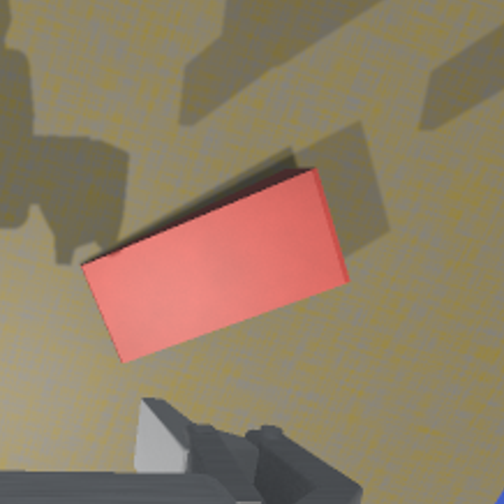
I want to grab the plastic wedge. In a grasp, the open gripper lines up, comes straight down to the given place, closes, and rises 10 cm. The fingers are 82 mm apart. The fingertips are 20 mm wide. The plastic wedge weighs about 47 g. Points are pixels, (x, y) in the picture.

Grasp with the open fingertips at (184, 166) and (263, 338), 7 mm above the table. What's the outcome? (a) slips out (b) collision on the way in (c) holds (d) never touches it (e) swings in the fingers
c
